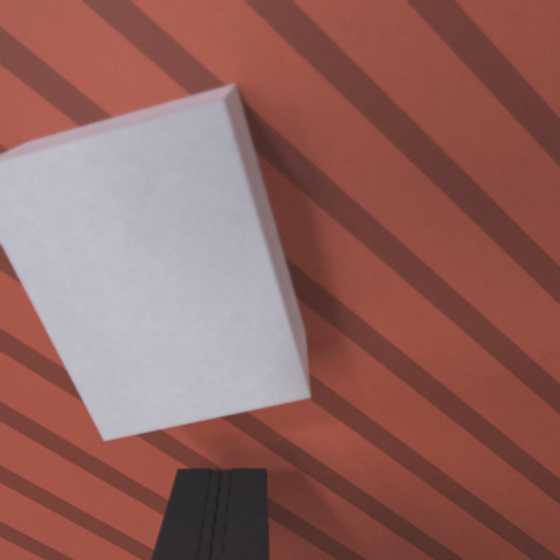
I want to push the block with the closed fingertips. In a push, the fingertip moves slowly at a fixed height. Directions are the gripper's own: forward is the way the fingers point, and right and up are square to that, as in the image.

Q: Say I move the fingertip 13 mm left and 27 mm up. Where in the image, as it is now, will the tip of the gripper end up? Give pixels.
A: [125, 378]

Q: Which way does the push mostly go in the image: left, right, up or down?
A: up

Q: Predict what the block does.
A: It slides, and turns clockwise by about 20° (seen from above).
